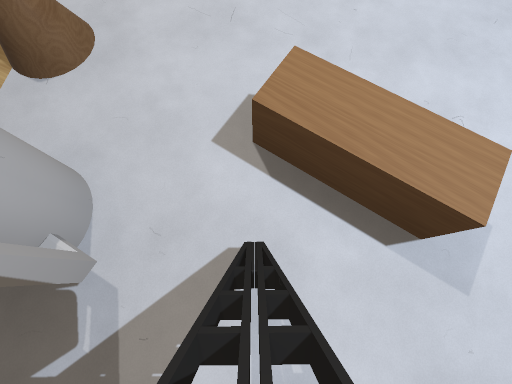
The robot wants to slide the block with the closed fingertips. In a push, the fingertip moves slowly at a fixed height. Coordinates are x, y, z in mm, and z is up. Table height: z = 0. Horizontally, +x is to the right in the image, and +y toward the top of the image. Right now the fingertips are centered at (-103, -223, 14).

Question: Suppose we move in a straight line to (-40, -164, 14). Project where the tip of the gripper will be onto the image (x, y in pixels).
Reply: (352, 153)

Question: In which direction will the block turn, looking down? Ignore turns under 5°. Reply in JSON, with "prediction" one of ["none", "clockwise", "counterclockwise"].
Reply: {"prediction": "none"}
